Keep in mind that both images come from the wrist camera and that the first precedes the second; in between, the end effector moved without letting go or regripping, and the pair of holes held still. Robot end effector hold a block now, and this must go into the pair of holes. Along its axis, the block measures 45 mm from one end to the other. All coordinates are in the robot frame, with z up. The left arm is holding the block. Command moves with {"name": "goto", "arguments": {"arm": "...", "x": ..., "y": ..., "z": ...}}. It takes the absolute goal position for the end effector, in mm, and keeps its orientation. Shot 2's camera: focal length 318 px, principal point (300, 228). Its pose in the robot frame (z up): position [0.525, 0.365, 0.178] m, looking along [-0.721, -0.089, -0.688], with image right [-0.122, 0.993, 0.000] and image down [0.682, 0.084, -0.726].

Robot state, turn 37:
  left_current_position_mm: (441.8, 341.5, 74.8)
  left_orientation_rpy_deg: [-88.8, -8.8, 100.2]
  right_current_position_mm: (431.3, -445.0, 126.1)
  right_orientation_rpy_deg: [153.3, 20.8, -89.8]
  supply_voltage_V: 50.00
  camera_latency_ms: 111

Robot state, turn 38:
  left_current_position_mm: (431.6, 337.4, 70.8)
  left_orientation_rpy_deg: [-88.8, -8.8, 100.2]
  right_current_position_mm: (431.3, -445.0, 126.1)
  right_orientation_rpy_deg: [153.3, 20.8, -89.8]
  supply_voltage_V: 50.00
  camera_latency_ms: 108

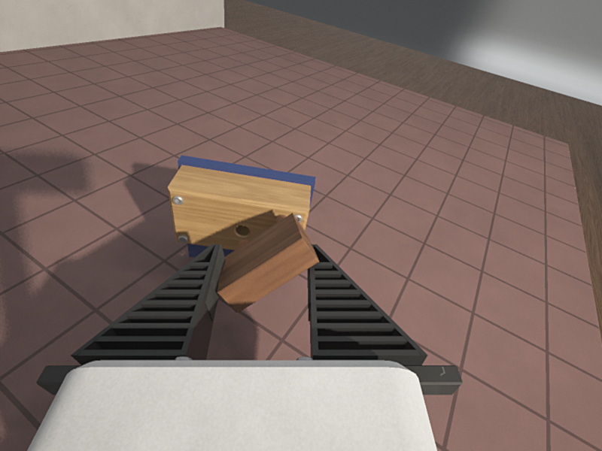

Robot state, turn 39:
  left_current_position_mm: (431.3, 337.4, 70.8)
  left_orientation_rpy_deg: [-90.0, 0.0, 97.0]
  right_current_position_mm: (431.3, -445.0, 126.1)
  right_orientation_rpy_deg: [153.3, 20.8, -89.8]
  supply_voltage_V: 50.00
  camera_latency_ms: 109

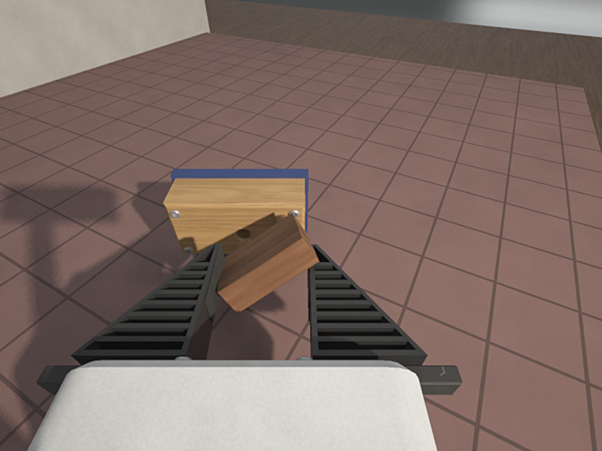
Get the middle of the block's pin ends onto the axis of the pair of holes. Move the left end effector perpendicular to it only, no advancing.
{"name": "goto", "arguments": {"arm": "left", "x": 431.3, "y": 337.6, "z": 64.2}}
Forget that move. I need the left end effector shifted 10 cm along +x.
{"name": "goto", "arguments": {"arm": "left", "x": 531.3, "y": 337.4, "z": 70.8}}
